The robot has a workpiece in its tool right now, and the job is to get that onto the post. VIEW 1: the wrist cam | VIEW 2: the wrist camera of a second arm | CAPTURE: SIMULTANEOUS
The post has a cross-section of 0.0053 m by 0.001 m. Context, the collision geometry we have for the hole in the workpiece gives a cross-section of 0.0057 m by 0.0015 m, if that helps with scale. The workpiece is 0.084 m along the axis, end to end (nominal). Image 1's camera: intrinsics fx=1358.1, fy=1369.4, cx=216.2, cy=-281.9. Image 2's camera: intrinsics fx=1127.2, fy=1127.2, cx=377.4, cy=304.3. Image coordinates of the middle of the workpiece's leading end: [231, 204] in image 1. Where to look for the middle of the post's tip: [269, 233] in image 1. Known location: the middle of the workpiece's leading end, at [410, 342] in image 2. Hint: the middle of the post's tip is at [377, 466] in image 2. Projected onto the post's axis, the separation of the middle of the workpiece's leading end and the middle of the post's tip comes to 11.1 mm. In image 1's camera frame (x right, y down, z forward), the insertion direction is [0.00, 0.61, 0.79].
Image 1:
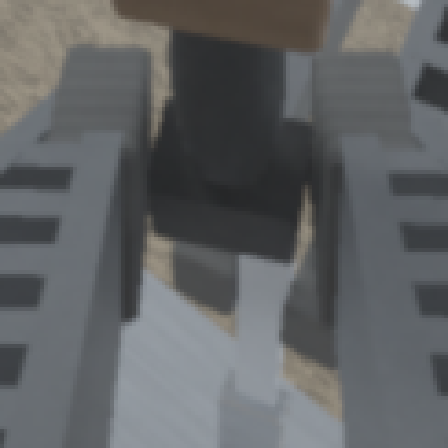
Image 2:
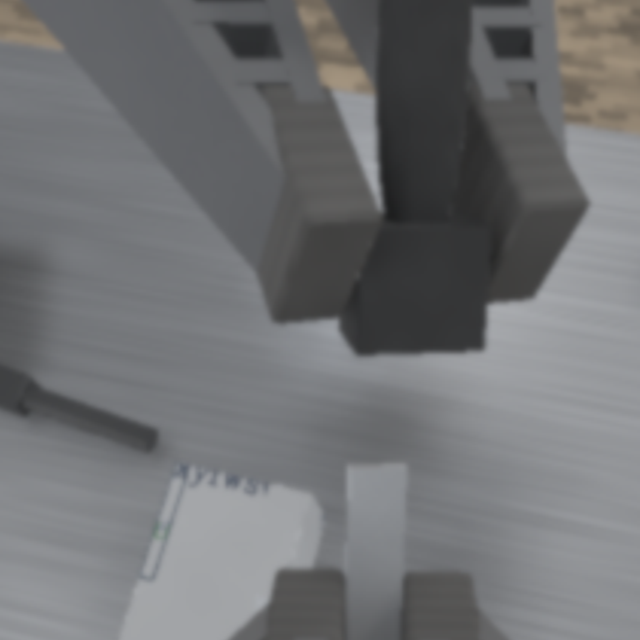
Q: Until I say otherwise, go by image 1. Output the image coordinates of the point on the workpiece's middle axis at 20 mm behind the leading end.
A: [228, 113]
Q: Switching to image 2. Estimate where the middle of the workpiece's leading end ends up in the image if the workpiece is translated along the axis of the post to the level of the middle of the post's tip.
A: [406, 456]
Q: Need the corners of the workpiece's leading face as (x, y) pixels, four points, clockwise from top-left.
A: [337, 332], [461, 328], [487, 353], [354, 357]
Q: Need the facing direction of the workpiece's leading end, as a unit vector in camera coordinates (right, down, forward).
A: [-0.04, 0.97, 0.25]
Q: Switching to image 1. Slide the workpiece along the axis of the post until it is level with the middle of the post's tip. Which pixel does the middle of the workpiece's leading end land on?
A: [230, 246]
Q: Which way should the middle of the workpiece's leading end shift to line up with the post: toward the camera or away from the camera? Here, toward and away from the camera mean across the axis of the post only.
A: Away
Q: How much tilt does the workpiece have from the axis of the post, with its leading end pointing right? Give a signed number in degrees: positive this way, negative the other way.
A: 1
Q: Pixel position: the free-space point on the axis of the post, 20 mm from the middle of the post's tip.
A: [276, 153]
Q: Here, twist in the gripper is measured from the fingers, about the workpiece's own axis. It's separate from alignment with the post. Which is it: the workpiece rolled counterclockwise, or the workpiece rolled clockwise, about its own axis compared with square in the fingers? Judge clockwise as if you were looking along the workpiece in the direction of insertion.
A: Clockwise
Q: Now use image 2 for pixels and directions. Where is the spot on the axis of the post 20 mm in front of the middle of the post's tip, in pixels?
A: [383, 252]
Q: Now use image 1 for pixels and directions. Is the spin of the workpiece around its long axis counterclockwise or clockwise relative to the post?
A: Counterclockwise
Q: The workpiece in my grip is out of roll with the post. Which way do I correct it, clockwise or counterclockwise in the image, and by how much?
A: Clockwise, by 8°.
